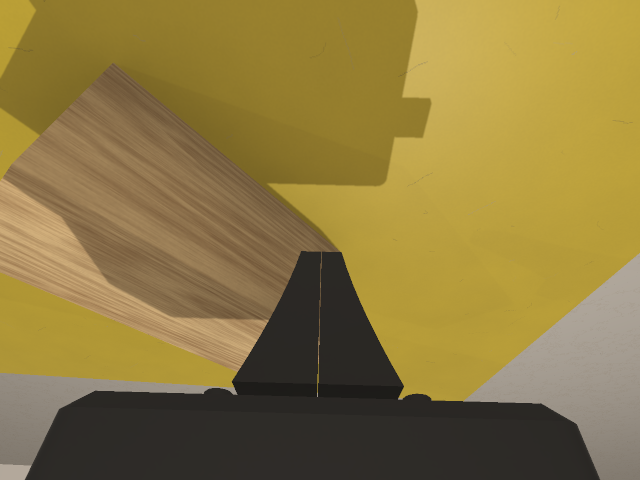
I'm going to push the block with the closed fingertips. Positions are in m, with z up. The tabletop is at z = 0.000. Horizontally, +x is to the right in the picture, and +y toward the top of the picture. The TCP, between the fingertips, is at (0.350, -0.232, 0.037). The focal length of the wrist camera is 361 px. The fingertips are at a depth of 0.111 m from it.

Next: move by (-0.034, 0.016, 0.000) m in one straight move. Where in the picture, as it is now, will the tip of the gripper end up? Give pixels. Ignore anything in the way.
(197, 218)

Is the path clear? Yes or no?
No
